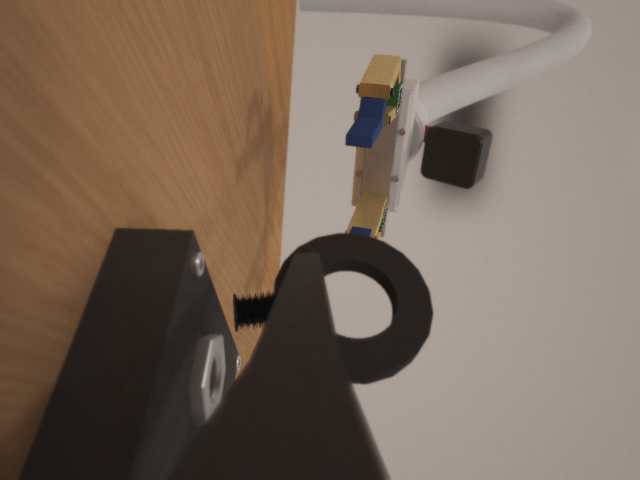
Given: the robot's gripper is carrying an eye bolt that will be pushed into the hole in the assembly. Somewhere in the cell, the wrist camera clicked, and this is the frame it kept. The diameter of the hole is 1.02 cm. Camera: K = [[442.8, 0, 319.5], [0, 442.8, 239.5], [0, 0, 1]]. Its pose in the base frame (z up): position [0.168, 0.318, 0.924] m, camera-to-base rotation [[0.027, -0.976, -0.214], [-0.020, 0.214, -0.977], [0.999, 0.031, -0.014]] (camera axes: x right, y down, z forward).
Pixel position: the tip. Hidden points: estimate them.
[233, 312]
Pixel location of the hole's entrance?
[215, 377]
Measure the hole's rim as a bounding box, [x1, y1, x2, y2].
[210, 356, 220, 399]
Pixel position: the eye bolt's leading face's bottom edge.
[235, 332]
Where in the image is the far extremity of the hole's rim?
[220, 376]
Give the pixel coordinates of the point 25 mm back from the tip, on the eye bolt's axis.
[330, 304]
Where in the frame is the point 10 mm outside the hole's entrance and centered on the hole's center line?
[255, 378]
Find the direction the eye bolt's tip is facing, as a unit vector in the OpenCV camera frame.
[-0.98, 0.06, -0.18]
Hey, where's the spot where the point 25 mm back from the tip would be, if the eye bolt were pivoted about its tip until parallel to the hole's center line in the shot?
[332, 316]
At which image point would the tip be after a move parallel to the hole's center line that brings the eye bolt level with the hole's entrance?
[219, 312]
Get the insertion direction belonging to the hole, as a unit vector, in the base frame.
[0.00, 0.00, -1.00]
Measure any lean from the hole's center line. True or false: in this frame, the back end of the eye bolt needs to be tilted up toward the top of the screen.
False
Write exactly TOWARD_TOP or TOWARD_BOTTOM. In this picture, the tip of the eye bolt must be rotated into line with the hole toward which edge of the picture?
TOWARD_TOP
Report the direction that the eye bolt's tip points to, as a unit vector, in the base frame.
[-0.05, 0.21, -0.98]
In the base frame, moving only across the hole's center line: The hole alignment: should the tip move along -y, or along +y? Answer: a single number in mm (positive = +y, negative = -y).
5.1
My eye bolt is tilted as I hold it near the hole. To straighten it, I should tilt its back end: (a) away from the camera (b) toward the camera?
b
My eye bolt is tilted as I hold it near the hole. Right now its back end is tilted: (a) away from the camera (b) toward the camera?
a
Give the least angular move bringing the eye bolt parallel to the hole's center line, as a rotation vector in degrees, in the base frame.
[-12, -3, 0]
